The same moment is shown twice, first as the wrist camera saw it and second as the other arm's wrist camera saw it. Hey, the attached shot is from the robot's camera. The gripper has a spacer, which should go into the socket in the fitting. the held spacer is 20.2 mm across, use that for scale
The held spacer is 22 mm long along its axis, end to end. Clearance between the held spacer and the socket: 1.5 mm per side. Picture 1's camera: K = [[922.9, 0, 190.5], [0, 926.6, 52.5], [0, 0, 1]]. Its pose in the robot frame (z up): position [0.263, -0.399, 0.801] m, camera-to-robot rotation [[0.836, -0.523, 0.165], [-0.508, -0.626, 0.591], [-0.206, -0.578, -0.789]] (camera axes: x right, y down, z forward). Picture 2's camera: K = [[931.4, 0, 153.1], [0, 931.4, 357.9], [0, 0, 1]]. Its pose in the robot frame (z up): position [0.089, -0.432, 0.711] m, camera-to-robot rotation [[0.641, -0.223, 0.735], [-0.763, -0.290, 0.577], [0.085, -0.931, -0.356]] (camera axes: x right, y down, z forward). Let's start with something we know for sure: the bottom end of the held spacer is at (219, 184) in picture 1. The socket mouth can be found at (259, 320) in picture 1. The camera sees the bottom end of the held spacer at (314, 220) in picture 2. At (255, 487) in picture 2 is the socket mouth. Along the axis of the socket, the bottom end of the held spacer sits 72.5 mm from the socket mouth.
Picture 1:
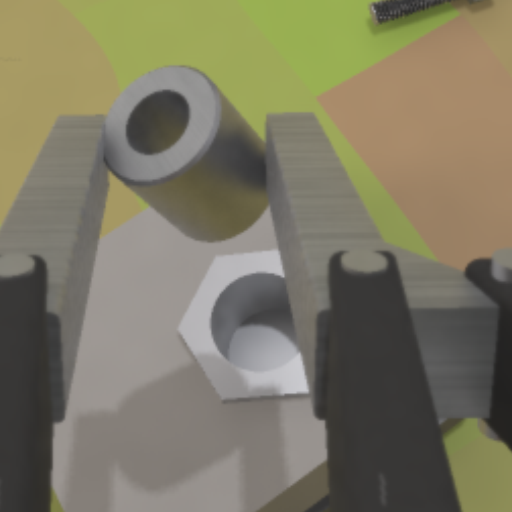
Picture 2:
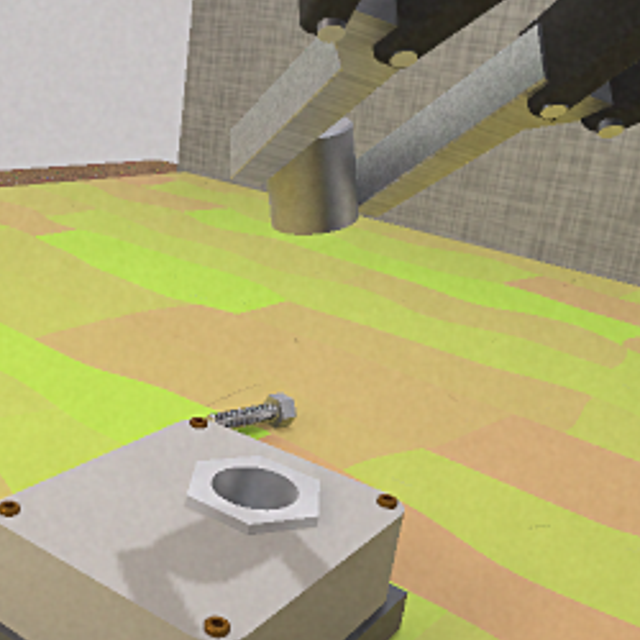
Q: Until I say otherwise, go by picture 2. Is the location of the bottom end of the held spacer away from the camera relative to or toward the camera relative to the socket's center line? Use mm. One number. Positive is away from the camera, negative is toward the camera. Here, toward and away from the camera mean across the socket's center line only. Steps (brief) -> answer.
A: Picture 2: lower end at (314, 220), socket at (255, 487)
Picture 1: lower end at (219, 184), socket at (259, 320)
Let g be the gap along the axis, d the offset away from picture 2's camera, and s the offset to the right in picture 2
s ≈ 5.1 mm
In picture 2 it looks 63.6 mm out along the axis: 0.88 g + 0.47 d - 0.01 s = 63.6
In picture 1 it looks 2.6 mm across the axis (right is positive): 0.75 d + 0.66 s = 2.6
Solving: g = 72.9 mm, d = -1.0 mm
Final answer: -1.0
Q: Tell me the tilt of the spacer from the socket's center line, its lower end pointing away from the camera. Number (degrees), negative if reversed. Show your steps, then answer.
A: If it were straight, the spacer would be seen about 79° from end-on
It's seen about 71° from end-on
Its rear end leans 79 - 71 = 8° toward the camera, so its lower end points away from the camera
Final answer: 8
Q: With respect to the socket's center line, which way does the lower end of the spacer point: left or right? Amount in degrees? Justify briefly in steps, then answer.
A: Lower end at (314, 220)
10 mm back along its center line: (311, 178)
If it were straight, that would be at (320, 177)
The difference has a component of 9.2 px left
At about 4.39 px/mm, that's 9.2 / 4.39 = 2.1 mm
Its rear end leans asin(2.1 / 10) = 12° that way, so its lower end points right
Final answer: 12° right
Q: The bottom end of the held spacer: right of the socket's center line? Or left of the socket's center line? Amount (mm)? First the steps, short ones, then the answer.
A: Lower end at (314, 220), socket at (255, 487)
Gap along the axis ≈ 72.5 mm
Pushed straight in, it lands at (274, 492)
Its miss has a component of 19.5 px right
Scale that way ≈ 3.84 px/mm
Offset = 19.5 / 3.84 = 5.1 mm
Final answer: 5.1 mm right
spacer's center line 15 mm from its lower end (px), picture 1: (179, 143)
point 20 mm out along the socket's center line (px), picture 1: (246, 287)
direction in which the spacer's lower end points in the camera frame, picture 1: [0.44, 0.52, 0.73]
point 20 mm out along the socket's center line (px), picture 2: (264, 418)
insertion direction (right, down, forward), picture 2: [-0.08, 0.93, 0.36]
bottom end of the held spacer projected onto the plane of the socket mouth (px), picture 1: (277, 333)
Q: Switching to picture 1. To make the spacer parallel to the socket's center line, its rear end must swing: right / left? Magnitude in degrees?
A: 14° right
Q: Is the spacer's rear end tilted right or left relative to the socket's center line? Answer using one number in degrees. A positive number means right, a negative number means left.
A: -14
